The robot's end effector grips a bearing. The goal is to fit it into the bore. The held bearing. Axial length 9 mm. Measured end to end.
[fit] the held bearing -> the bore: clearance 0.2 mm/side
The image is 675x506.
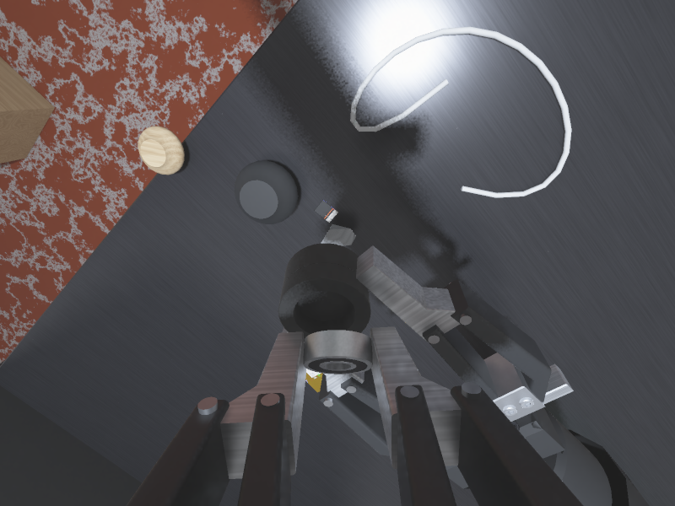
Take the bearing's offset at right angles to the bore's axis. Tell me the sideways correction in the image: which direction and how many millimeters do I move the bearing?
Left, 5 mm
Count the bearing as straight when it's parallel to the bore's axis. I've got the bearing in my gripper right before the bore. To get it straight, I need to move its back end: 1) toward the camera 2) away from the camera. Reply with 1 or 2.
1
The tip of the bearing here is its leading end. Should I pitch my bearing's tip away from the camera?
Yes.
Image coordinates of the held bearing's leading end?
(338, 341)
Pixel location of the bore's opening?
(324, 314)
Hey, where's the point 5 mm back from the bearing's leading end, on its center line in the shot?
(337, 355)
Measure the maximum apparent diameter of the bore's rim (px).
62 px
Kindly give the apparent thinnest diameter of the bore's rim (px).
45 px
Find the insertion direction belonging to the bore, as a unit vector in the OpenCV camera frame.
[-0.01, -0.56, 0.83]
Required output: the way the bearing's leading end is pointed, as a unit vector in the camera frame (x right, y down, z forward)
[0.02, -0.85, 0.53]
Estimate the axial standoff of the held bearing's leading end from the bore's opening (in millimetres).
14 mm
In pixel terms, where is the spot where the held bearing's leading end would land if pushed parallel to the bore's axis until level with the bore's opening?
(337, 312)
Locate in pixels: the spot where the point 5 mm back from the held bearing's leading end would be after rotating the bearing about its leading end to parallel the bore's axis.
(338, 352)
